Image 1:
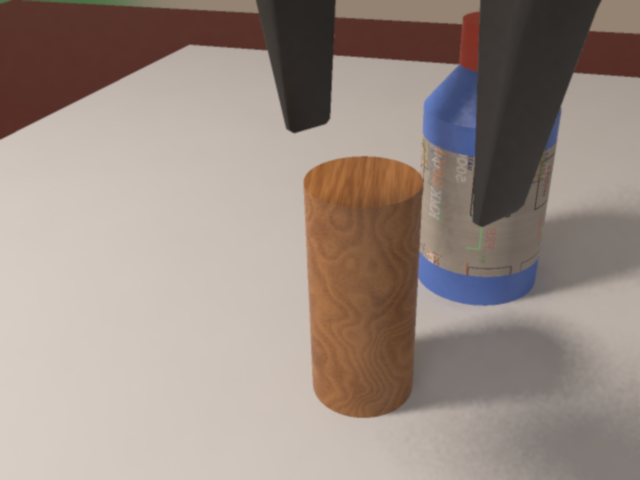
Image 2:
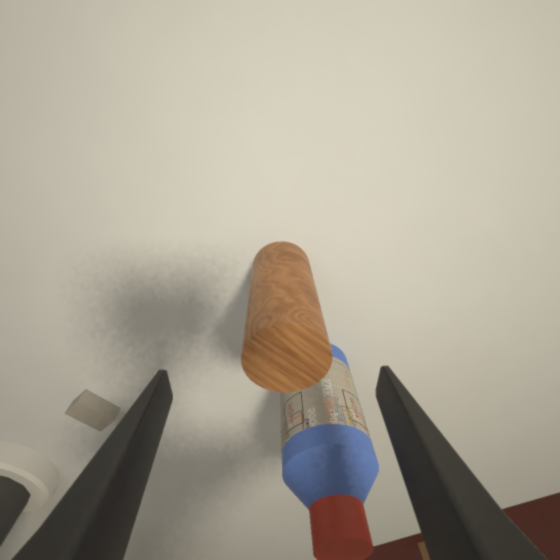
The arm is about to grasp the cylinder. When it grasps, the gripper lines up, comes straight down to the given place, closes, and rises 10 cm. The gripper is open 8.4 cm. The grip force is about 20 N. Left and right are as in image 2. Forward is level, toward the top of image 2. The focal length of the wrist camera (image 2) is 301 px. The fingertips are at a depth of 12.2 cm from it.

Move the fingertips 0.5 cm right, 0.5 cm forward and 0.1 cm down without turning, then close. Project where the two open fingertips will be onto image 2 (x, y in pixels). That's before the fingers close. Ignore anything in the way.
(180, 371) and (390, 367)

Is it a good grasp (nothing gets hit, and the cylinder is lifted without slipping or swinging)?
No.
